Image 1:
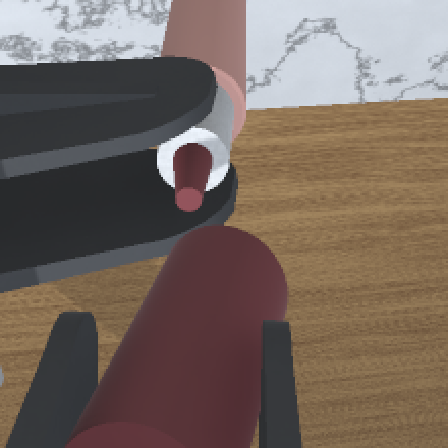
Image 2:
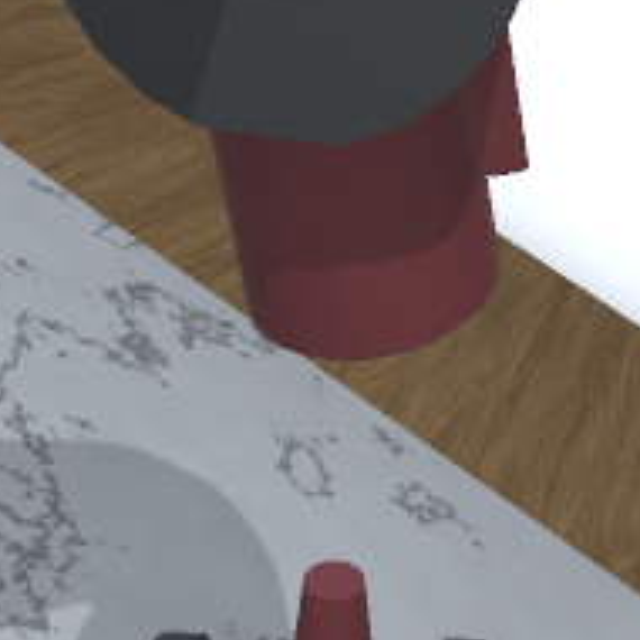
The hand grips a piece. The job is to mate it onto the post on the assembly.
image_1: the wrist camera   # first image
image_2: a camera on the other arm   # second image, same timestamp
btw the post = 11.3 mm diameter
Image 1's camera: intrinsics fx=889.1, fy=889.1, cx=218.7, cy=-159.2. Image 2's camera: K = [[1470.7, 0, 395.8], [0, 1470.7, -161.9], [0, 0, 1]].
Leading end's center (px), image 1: (225, 286)
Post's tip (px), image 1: (188, 199)
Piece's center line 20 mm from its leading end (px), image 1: (177, 406)
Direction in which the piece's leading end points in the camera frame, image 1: [0.23, -0.06, 0.97]
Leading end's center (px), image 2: (374, 280)
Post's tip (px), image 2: (334, 579)
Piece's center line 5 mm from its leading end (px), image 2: (360, 204)
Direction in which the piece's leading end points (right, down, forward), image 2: [0.16, 0.94, 0.30]
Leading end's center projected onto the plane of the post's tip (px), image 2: (369, 527)
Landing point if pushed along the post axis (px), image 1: (227, 205)
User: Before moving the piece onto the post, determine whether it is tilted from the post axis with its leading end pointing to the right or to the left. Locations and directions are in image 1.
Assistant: Right
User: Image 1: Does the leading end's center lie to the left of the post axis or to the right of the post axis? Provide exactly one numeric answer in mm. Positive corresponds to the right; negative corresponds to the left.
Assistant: 5.1
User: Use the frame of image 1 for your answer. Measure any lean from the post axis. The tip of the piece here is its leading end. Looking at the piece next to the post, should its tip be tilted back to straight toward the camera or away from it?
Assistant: Its tip should be tilted back toward the camera.
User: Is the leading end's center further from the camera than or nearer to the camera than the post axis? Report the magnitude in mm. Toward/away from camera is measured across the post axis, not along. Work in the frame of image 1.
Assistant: Further, 0.4 mm
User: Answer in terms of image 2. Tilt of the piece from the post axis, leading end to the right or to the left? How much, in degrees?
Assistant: Right, 10°
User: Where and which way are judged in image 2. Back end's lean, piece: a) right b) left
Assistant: b
